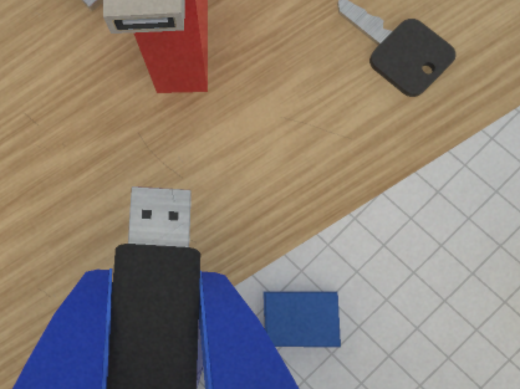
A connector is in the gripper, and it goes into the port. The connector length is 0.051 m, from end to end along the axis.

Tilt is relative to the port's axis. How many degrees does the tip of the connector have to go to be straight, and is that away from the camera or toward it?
7°, toward the camera
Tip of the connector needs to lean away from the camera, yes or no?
No
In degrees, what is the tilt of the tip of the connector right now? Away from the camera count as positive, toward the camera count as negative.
+7°
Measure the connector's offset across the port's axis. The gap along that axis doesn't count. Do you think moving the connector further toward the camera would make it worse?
No
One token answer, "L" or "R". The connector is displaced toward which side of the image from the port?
R
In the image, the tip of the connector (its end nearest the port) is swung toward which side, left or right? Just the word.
right
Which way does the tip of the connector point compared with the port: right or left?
Right
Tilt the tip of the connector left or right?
Left
